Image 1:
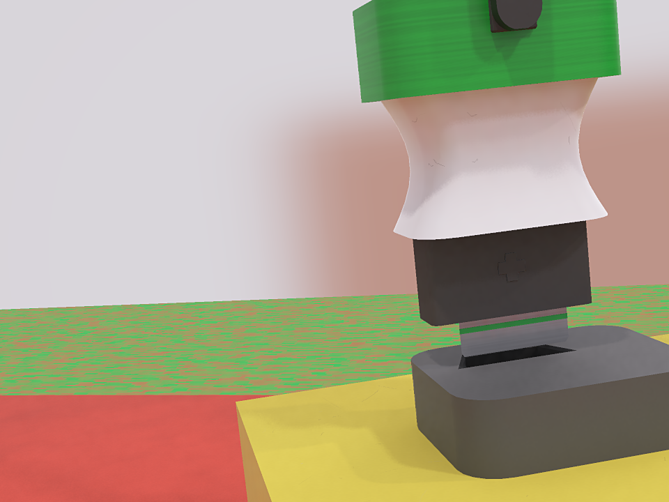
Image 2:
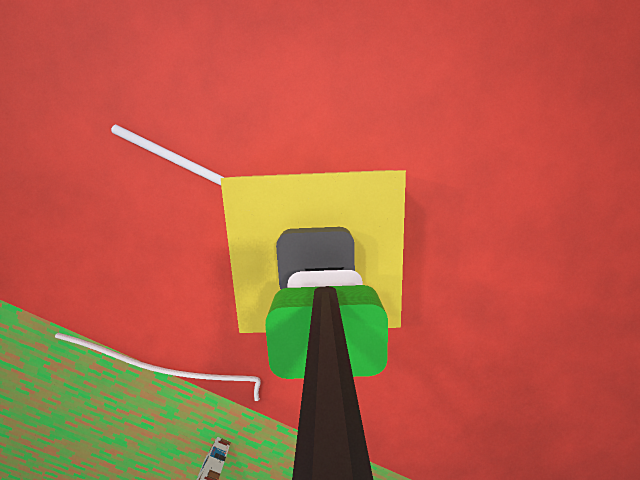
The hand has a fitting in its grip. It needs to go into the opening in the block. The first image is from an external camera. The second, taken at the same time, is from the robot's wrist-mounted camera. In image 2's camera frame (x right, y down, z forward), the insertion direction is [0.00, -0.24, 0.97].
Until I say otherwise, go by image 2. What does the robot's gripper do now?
It's lined up and straight, so push it straight in.

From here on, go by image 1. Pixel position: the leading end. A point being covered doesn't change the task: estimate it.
(508, 345)

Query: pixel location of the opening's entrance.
(509, 354)

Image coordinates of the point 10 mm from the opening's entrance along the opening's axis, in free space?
(505, 315)

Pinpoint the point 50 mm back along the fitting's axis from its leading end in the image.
(491, 147)

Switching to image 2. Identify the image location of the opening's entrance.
(324, 275)

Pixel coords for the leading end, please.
(324, 276)

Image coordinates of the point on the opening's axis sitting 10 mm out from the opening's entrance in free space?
(324, 280)

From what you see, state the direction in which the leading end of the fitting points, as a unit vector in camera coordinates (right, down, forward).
[0.00, -0.24, 0.97]

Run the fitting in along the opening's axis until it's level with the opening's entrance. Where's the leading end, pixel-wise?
(324, 275)

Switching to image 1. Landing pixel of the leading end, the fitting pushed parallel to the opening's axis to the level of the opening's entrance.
(509, 354)
